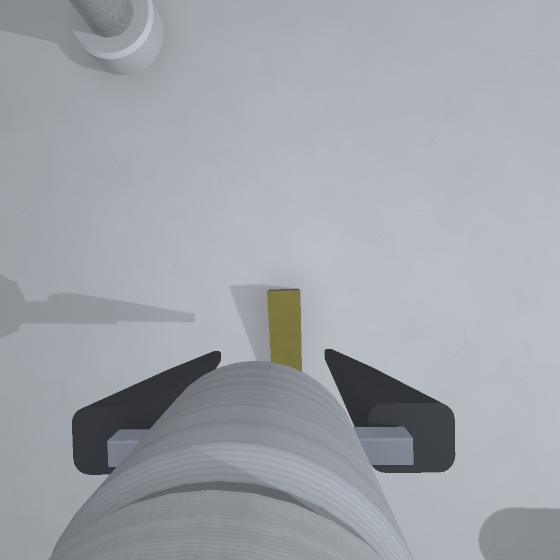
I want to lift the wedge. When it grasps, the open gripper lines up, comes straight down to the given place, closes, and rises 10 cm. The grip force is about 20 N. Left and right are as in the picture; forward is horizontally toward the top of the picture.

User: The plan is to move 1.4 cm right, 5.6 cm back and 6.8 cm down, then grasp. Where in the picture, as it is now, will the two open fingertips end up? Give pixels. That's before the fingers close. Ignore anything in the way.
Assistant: (253, 383) and (324, 382)

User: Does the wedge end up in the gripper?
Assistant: No
